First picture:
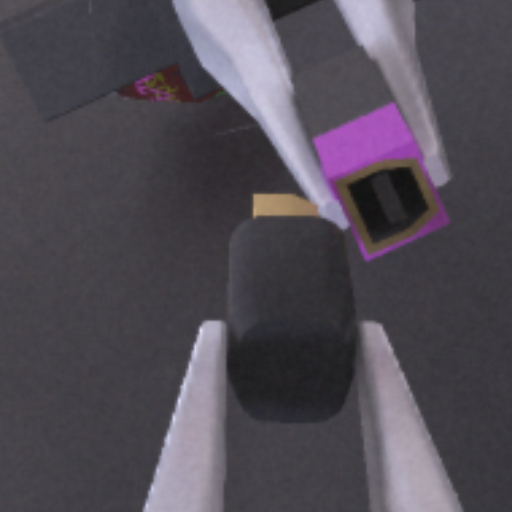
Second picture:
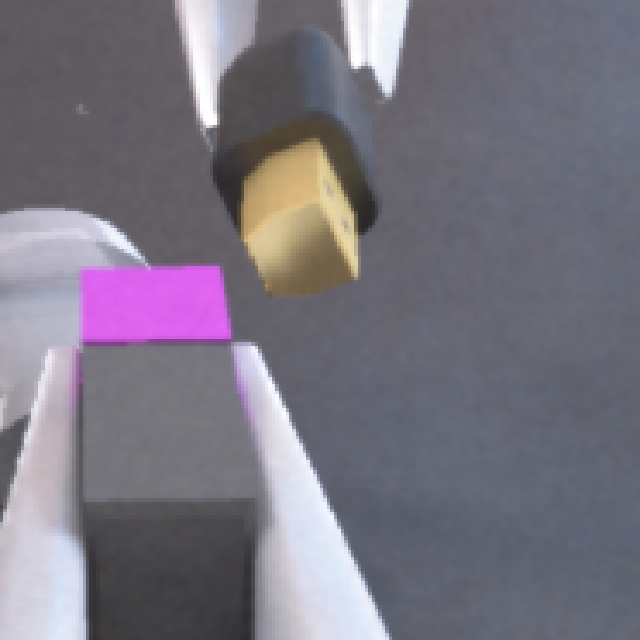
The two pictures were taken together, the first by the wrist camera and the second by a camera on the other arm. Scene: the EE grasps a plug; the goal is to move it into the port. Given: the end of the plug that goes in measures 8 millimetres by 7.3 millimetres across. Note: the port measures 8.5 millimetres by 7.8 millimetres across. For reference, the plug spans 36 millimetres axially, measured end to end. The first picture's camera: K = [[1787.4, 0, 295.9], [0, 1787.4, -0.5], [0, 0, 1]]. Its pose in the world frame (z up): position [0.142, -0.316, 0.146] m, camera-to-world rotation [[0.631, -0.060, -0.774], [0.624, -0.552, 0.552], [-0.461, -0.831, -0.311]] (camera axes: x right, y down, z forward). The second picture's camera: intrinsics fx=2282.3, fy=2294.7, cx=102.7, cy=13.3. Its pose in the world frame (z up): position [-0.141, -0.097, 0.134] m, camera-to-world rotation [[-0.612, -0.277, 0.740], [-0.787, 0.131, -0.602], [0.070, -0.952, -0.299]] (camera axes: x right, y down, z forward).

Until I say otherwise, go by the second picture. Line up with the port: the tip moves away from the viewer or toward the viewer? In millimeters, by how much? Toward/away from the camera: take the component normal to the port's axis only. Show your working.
The second picture: tip at (297, 254), port at (150, 335)
The first picture: tip at (285, 226), port at (389, 201)
Let g be the gap along the axis, d the offset away from the second picture's camera, and s the offset to the right in the second picture
s ≈ 12.7 mm
In the second picture it looks 5.5 mm out along the axis: 0.43 g - 0.9 d + 0.07 s = 5.5
In the first picture it looks -2.3 mm out along the axis: 0.43 g + 0.89 d - 0.14 s = -2.3
Solving: g = 4.7 mm, d = -2.9 mm
Answer: 2.9 mm away
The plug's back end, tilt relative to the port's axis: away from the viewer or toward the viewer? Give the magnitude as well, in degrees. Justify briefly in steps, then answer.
Tip at (297, 254)
30 mm back along its center line: (294, 108)
If it were straight, that would be at (266, 125)
The difference has a component of 13.8 px toward the viewer
At about 10.09 px/mm, that's 13.8 / 10.09 = 1.4 mm
Its back end leans asin(1.4 / 30) = 3° that way, so its tip points away from the viewer
Answer: 3° toward
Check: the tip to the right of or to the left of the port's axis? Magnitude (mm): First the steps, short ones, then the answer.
Tip at (297, 254), port at (150, 335)
Gap along the axis ≈ 4.7 mm
Pushed straight in, it lands at (303, 278)
Its miss has a component of 160.2 px to the right
Scale that way ≈ 12.61 px/mm
Offset = 160.2 / 12.61 = 12.7 mm
Answer: 12.7 mm right
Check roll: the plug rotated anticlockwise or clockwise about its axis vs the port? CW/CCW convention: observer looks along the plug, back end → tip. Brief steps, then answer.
Across its tip, its midline runs from (256, 270) to (339, 238)
Matched to the port, that would run from (252, 253) to (342, 255)
So it's rolled about 25° clockwise
Answer: clockwise
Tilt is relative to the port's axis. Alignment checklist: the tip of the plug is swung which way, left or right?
left
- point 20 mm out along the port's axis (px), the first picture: (423, 274)
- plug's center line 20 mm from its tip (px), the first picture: (289, 301)
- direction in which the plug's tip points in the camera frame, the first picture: [-0.03, -0.27, 0.96]
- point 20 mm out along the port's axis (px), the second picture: (142, 236)
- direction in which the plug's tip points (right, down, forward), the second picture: [-0.07, 0.36, -0.93]
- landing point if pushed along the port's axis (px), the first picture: (280, 210)
